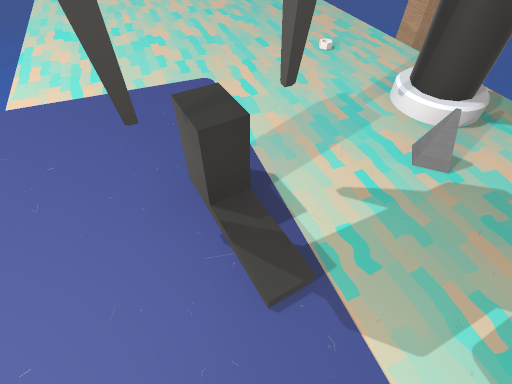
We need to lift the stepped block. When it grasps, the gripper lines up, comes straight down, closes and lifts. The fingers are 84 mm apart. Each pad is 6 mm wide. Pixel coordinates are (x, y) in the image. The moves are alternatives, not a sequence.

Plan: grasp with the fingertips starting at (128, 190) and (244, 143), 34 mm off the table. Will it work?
Yes.

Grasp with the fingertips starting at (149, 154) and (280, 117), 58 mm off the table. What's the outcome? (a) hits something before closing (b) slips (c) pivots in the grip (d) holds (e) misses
d

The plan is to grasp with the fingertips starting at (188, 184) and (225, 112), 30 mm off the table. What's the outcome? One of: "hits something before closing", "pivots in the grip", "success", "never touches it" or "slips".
slips

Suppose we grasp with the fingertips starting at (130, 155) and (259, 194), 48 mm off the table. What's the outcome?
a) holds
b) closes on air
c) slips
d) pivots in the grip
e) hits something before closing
b

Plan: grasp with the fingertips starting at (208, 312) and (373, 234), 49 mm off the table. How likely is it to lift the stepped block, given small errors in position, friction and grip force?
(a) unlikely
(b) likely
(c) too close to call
a

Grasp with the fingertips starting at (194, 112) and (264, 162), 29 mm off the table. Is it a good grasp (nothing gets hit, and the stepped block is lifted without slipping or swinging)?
No

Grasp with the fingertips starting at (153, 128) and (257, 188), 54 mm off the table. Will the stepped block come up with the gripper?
No.

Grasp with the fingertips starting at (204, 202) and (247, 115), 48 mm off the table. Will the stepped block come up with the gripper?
No.

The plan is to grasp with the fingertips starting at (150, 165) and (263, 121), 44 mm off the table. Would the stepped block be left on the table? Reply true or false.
false

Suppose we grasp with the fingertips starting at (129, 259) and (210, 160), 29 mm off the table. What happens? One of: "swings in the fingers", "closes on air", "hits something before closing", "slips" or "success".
hits something before closing

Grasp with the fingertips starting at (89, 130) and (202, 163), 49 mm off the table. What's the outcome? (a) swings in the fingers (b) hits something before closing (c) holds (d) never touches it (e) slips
b
